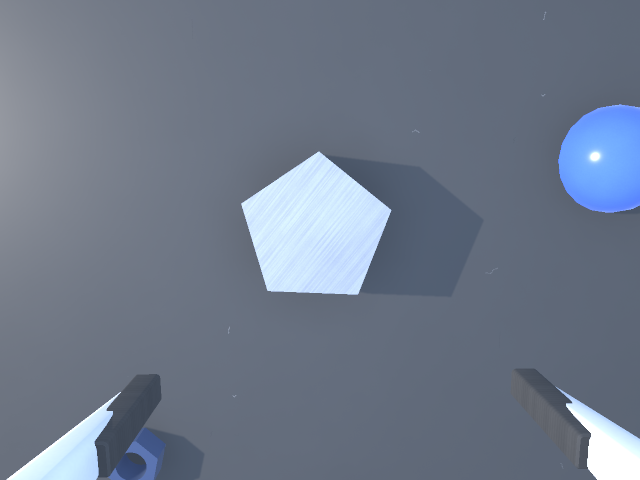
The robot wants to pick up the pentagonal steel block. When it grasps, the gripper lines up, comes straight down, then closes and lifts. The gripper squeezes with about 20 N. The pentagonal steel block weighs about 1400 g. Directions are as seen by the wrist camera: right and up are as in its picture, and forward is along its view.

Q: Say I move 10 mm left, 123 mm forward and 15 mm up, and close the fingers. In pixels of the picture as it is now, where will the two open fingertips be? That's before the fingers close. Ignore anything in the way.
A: [219, 290] and [402, 288]

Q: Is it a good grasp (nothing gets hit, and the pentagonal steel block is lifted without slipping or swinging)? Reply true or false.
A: false

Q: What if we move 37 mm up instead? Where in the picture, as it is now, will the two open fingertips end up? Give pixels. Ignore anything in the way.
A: [161, 260] and [510, 256]
